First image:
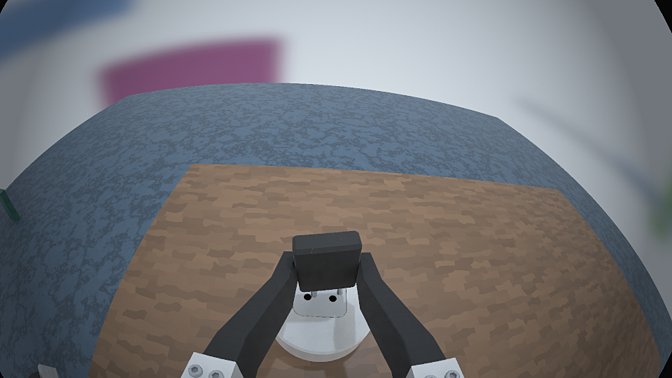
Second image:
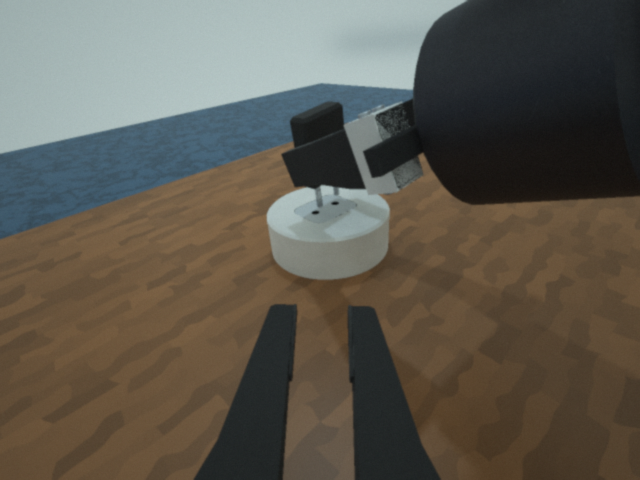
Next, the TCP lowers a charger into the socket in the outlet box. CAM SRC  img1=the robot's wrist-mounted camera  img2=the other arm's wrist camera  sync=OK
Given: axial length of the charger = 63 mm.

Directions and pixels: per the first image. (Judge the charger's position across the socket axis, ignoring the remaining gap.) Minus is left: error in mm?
4.5 mm

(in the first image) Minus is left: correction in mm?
-4.5 mm

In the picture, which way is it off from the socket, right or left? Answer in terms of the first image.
right

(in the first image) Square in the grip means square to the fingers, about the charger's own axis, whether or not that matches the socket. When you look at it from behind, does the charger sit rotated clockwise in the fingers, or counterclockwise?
counterclockwise

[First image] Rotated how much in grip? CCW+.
+8°

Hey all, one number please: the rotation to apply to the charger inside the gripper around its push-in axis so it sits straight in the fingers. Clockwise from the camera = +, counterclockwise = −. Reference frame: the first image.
8°

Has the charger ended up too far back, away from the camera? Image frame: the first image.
Yes

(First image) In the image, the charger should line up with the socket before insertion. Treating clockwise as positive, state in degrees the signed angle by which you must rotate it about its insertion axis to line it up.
+8°

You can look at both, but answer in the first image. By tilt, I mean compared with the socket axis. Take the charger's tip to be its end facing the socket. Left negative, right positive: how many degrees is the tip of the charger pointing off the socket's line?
5°

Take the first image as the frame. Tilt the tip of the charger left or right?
Left

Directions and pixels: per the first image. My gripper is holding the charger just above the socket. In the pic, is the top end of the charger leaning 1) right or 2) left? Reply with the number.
2
